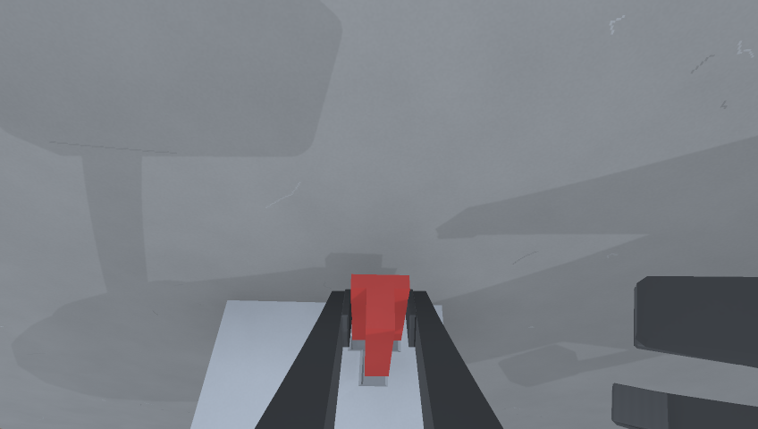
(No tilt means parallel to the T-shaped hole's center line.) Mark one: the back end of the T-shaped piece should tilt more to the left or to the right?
left
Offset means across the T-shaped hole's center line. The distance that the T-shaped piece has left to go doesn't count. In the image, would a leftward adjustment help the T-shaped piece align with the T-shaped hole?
Yes
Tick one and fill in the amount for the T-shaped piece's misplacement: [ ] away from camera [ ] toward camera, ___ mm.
Toward camera, 1 mm
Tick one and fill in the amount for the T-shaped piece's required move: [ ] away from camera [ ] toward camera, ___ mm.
Away from camera, 1 mm
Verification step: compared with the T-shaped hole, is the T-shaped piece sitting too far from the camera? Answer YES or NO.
NO
